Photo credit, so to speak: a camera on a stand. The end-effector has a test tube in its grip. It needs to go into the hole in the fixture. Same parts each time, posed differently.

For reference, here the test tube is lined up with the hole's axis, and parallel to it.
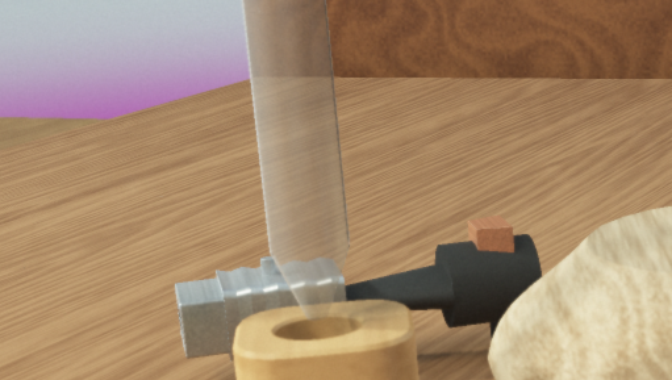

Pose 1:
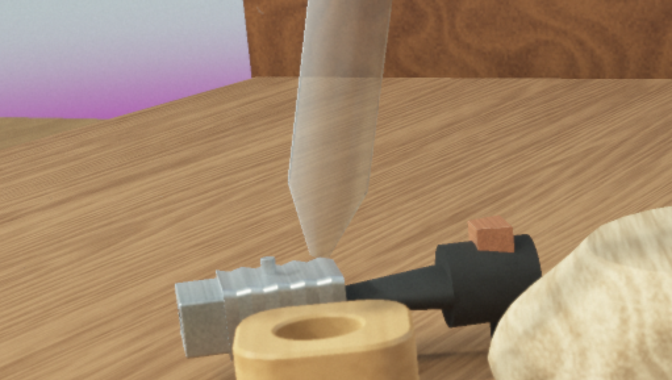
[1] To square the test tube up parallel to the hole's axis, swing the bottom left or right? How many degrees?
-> Right, 12°

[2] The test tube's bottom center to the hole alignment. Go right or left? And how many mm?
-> Left, 1.4 mm

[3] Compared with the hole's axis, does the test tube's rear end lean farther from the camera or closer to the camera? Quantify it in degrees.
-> Closer, 3°

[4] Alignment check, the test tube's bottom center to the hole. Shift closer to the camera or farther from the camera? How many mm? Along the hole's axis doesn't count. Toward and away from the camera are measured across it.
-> Closer, 2.3 mm

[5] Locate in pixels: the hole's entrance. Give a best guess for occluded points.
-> (318,326)

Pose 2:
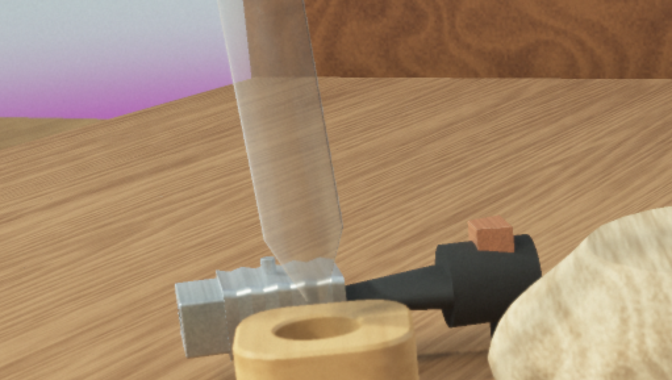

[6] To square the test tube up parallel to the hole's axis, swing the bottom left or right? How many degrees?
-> Left, 4°

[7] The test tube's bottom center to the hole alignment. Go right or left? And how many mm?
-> Left, 0.1 mm

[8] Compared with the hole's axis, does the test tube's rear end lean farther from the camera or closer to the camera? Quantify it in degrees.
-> Closer, 6°

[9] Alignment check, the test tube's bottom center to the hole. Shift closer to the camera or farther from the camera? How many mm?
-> Closer, 1.7 mm

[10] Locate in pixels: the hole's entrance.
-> (318,326)

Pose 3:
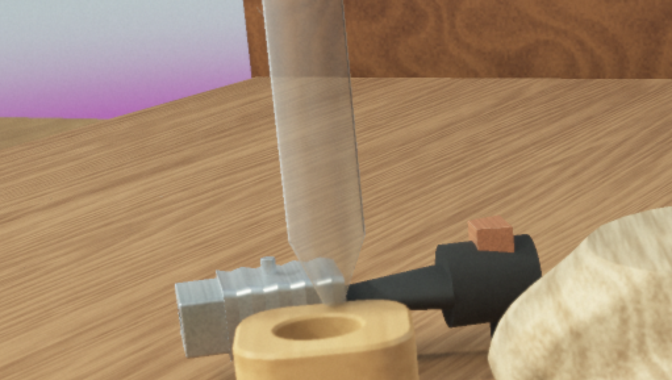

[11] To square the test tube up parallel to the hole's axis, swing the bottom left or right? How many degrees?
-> 0°

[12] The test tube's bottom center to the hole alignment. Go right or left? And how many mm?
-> Left, 2.9 mm

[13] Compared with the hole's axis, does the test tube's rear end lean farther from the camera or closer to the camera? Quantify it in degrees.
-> 0°

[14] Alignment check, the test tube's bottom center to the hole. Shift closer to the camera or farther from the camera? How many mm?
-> Closer, 11.0 mm

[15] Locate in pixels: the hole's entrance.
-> (318,326)

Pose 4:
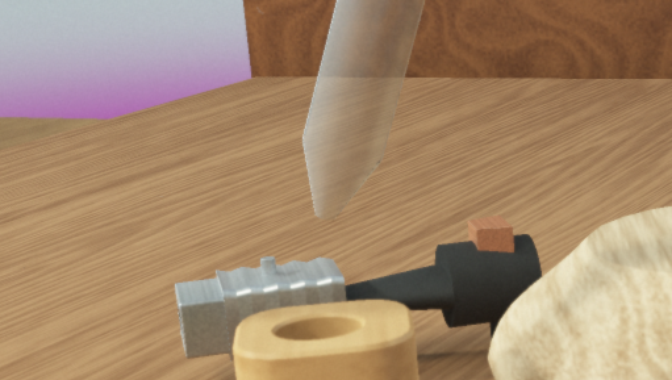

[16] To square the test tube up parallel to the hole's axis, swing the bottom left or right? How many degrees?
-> Right, 19°

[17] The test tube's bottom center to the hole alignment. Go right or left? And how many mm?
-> Left, 2.8 mm

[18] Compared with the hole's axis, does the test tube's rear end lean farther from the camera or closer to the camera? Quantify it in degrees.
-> Closer, 8°

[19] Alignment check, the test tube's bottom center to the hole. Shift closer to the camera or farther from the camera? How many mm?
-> Farther, 1.6 mm

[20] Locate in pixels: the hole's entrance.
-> (318,326)

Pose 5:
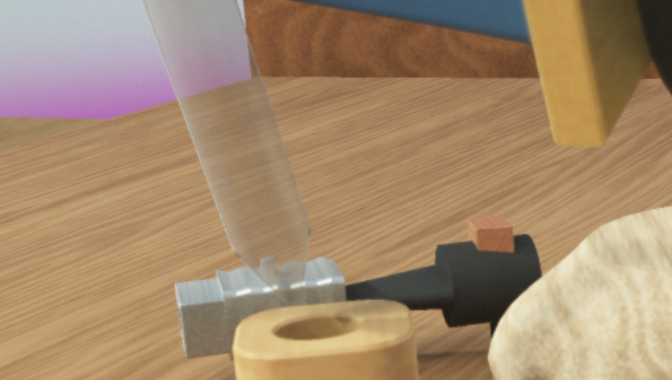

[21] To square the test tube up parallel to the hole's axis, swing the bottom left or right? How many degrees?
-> Left, 11°

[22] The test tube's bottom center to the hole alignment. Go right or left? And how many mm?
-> Right, 3.6 mm

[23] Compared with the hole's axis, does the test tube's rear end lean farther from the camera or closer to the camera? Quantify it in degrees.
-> Closer, 18°

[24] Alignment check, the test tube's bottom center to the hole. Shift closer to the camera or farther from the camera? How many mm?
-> Closer, 2.2 mm

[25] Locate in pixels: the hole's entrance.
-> (318,326)

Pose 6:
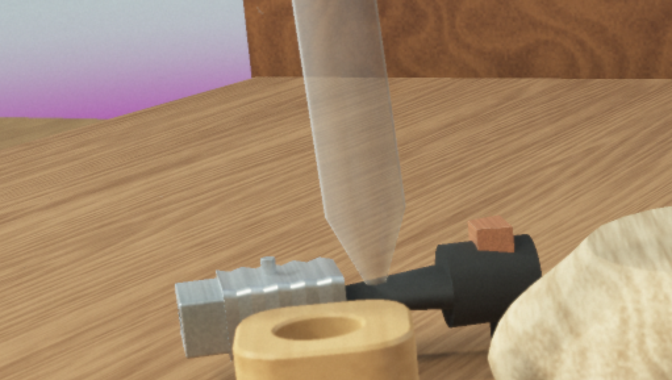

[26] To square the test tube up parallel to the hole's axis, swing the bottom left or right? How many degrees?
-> Left, 3°

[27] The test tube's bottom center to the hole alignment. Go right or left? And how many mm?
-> Left, 9.7 mm

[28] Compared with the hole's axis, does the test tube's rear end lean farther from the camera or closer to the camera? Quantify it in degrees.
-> Farther, 4°

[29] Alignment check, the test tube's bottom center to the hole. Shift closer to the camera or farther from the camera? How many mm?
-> Farther, 4.0 mm

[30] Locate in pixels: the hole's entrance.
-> (318,326)

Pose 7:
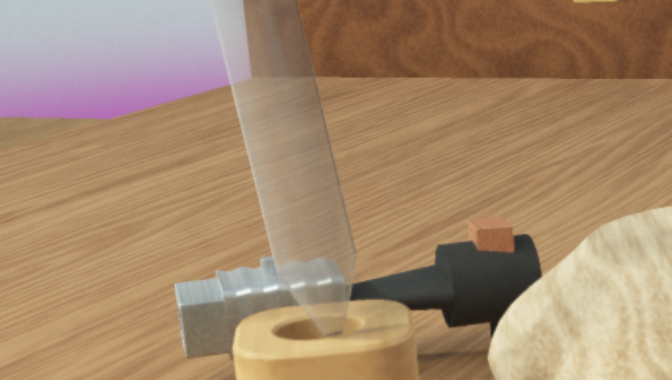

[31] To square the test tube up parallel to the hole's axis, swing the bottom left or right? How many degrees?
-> Left, 7°

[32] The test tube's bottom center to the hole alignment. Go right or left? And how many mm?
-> Left, 2.3 mm

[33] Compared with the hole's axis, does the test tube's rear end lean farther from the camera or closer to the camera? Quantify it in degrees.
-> Farther, 5°

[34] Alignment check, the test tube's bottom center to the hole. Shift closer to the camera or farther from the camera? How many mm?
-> Farther, 6.6 mm

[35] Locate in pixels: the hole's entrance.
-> (318,326)
